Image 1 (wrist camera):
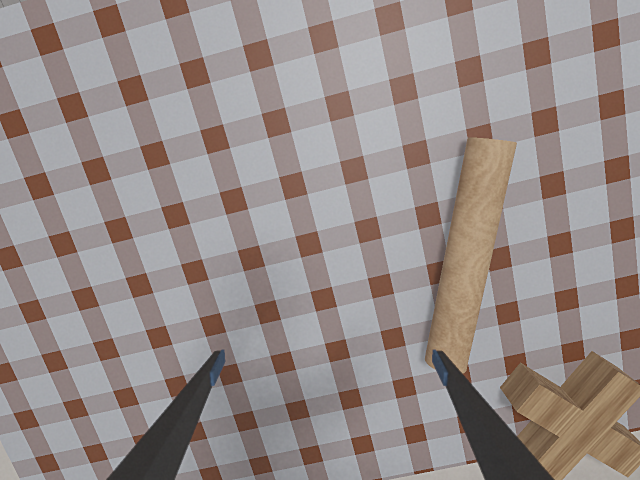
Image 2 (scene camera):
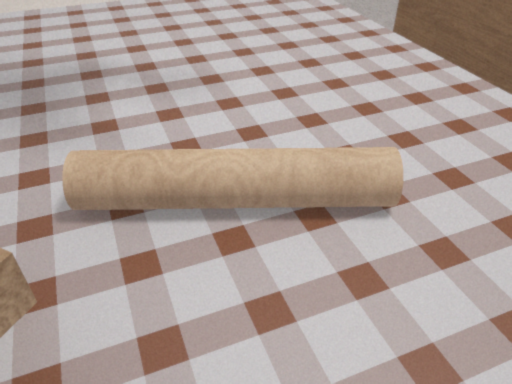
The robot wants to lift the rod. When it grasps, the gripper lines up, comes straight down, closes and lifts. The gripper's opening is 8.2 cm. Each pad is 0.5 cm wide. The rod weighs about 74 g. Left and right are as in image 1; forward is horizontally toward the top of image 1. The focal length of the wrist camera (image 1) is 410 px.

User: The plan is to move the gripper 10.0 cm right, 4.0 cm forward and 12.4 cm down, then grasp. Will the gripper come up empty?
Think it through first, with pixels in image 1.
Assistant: Open fingertips: (416, 207) and (541, 206)
Their height above the table: 2.6 cm
Way in: clear.
The fingers overlap it by 0.5 cm from their tips.
They meet a corner or a slope.
That's too steep for friction to hold.
Answer: Yes.
